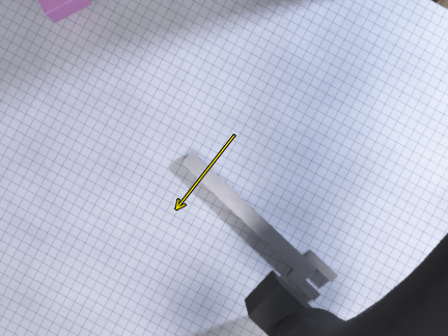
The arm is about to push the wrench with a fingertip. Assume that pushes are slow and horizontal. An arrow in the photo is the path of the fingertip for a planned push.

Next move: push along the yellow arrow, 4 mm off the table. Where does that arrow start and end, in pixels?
From [234, 135] to [176, 208]

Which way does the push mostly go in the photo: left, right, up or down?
down

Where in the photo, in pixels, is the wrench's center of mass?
[262, 228]

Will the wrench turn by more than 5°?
Yes
